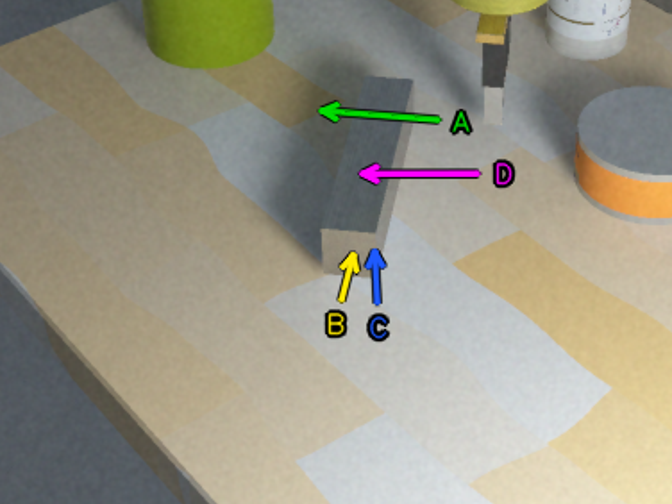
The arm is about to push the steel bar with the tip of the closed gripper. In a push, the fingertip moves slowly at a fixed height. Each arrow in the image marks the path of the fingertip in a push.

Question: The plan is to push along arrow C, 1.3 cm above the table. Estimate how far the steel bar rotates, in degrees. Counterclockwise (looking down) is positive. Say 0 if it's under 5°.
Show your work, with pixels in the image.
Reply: The push goes from (377, 302) to (374, 251).
In the image, it goes mostly up.
The center of mass is at (370, 171). Projected to the push's height, it's at (370, 176).
The push's line passes through the center of mass.
Pushing up, through the center of mass, slides it with almost no turn.
Answer: 0
